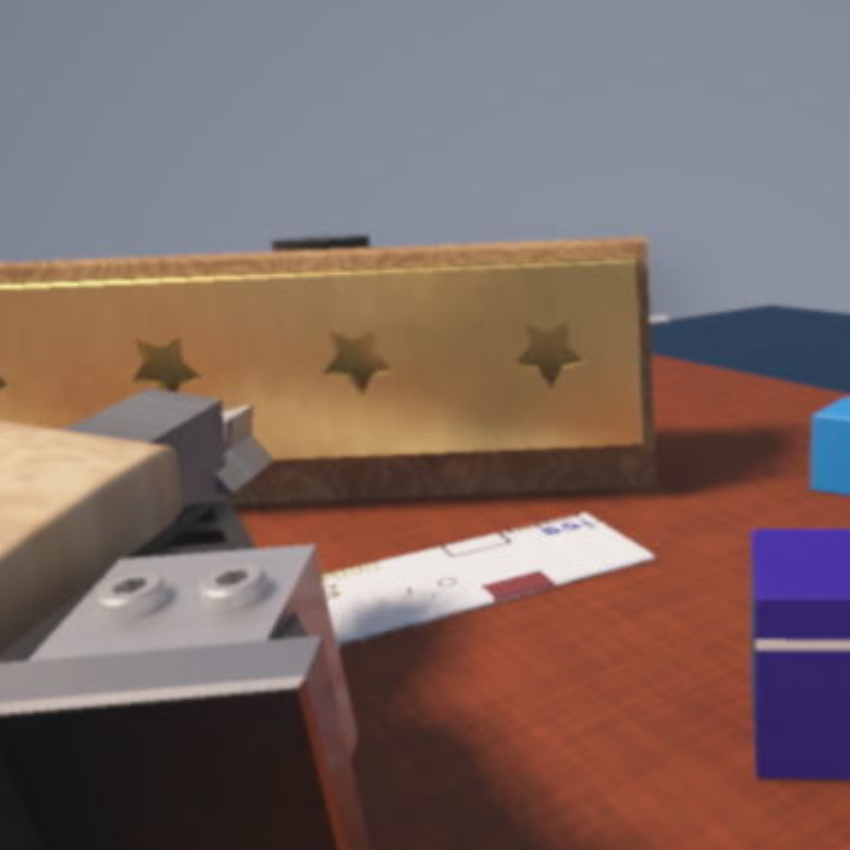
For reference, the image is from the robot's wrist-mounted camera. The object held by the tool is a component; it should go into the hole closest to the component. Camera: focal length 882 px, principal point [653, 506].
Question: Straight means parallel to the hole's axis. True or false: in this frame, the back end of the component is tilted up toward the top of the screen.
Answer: False

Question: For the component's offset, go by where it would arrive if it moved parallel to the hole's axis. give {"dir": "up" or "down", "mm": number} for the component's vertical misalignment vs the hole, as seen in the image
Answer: {"dir": "down", "mm": 1.4}

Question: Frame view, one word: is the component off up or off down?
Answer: down

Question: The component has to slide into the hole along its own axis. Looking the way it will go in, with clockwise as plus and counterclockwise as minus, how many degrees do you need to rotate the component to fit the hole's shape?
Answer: -11°

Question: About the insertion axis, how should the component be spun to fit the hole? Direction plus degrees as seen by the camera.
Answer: CCW 11°

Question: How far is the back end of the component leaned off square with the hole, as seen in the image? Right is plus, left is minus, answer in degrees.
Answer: -3°

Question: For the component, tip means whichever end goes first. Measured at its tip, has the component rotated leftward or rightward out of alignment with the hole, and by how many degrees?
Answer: Rightward, 3°

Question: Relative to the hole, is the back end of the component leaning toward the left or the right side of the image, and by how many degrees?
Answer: Toward the left side, 3 degrees

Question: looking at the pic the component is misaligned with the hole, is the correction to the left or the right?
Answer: to the right

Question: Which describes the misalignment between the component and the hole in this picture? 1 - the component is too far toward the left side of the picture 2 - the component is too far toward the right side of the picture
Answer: 1
